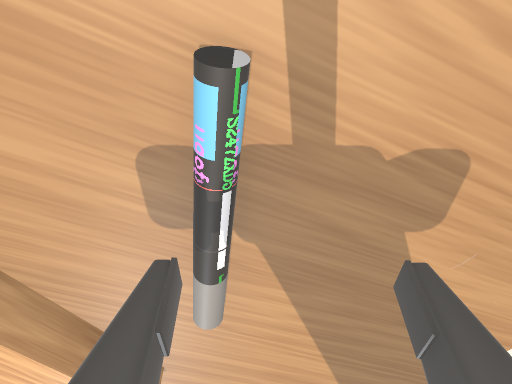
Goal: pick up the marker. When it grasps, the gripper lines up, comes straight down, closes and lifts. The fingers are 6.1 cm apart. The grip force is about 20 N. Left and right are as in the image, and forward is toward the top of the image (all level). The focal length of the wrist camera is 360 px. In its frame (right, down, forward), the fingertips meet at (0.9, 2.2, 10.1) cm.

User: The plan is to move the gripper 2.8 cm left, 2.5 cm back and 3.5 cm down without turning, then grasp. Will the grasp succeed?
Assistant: No.

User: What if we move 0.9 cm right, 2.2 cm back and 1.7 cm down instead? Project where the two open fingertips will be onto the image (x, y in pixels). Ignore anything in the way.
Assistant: (222, 268) and (393, 270)
